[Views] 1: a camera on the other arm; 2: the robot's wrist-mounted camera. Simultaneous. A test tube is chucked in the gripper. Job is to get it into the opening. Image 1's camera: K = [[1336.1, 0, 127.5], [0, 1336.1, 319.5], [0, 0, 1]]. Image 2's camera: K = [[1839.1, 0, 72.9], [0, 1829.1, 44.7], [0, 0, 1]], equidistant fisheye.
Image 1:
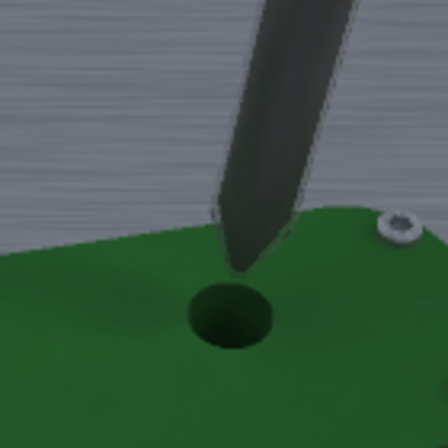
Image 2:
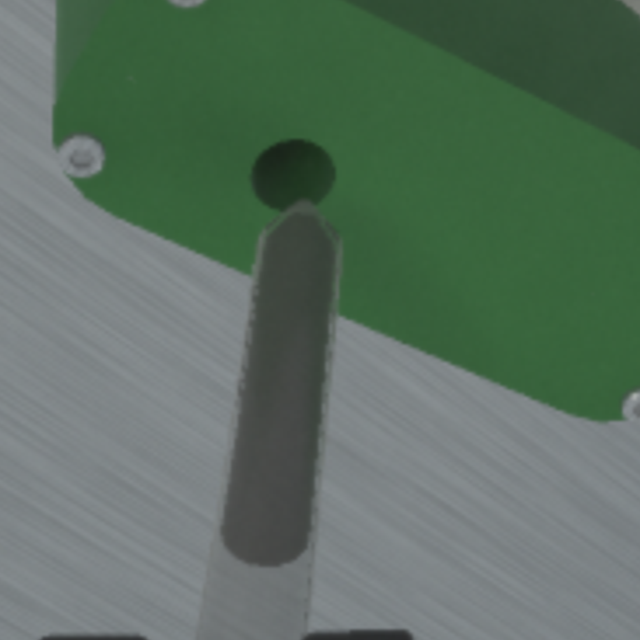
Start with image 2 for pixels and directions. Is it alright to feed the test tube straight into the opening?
Not yet. Tilt the test tube's tail end 9 degrees right, pivoting on its tip. Then slide it straight in.
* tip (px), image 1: (237, 272)
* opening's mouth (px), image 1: (230, 315)
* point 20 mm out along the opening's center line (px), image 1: (247, 175)
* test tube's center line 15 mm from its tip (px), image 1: (269, 150)
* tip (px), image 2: (304, 208)
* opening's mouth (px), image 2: (293, 176)
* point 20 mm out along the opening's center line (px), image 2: (313, 281)
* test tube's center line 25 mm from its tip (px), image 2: (287, 352)
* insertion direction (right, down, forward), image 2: [0.00, -0.45, 0.89]
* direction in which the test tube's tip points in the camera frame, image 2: [0.17, -0.45, 0.88]
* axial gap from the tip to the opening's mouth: 7.4 mm
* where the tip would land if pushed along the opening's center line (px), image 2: (296, 171)
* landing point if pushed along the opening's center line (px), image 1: (231, 320)

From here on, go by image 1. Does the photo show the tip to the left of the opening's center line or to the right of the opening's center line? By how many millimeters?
0.2 mm right

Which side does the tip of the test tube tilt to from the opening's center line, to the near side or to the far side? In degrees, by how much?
7 degrees to the near side

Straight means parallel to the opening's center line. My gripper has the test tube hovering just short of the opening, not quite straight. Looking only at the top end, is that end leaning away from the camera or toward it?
Away from the camera.
